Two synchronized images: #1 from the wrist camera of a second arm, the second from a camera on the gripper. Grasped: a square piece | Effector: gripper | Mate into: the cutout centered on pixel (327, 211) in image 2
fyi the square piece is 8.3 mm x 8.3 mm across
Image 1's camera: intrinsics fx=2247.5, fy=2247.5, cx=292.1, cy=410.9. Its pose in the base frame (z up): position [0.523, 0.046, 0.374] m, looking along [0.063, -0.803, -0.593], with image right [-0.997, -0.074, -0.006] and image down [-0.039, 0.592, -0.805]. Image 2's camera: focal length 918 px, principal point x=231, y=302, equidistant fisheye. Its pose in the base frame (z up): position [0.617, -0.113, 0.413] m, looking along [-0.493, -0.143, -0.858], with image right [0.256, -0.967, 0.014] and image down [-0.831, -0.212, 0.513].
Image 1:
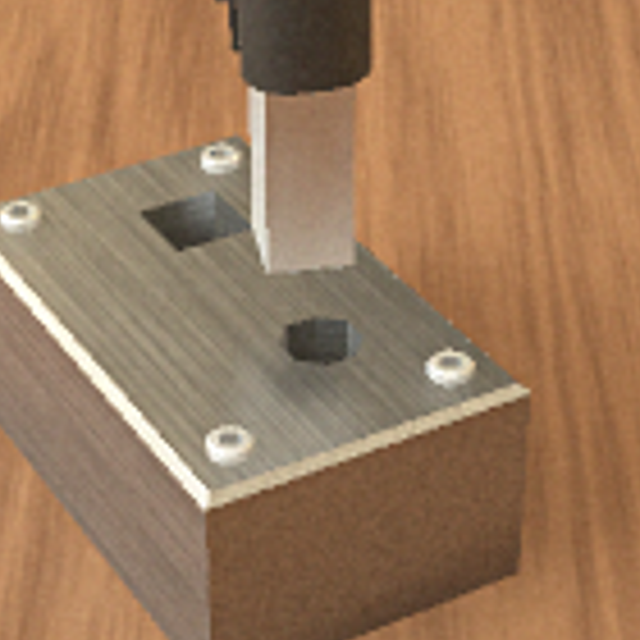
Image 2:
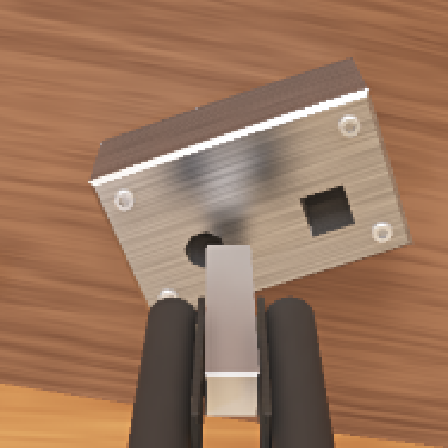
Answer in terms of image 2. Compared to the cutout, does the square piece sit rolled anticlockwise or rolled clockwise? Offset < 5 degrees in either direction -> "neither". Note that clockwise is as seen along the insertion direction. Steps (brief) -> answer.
Across its tip, its midline runs from x=207, y=264 to x=250, y=264
Matched to the cutout, that would run from x=208, y=270 to x=249, y=257
So it's rolled about 19° clockwise
=> clockwise

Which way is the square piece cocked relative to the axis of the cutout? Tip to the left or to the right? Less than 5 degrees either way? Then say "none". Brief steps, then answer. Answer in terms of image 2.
Tip at x=228, y=264
30 mm back along its center line: x=230, y=352
If it were straight, that would be at x=230, y=352
The difference has a component of 0.0 px to the right
At about 6.12 px/mm, that's 0.0 / 6.12 = 0.0 mm
Its tail end leans asin(0.0 / 30) = 0° that way
=> none

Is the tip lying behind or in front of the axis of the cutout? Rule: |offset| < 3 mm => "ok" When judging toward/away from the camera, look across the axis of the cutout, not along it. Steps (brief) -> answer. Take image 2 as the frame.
Image 2: tip at x=228, y=264, cutout at x=327, y=211
Image 1: tip at x=302, y=248, cutout at x=196, y=220
Let g be the gap along the axis, d the offset away from image 2's camera, and s the offset to the right in image 2
s ≈ -20.3 mm
In image 2 it looks 5.2 mm out along the axis: 0.44 g + 0.89 d + 0.12 s = 5.2
In image 1 it looks -3.0 mm out along the axis: 0.85 g + 0.14 d + 0.5 s = -3.0
Solving: g = 7.6 mm, d = 4.8 mm
=> behind
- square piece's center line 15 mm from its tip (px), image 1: x=301, y=109
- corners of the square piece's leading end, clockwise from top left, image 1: x=252, y=230, x=335, y=221, x=353, y=266, x=266, y=276
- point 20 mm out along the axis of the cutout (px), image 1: x=190, y=46
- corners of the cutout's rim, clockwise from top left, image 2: x=299, y=198, x=343, y=184, x=355, y=223, x=312, y=237
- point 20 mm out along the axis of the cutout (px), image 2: x=339, y=259
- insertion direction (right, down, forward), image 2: [-0.01, -0.51, 0.86]
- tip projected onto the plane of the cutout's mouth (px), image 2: x=228, y=245
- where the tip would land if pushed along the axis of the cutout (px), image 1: x=302, y=315

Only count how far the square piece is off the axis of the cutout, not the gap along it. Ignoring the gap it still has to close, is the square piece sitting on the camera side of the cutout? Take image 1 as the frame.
Yes
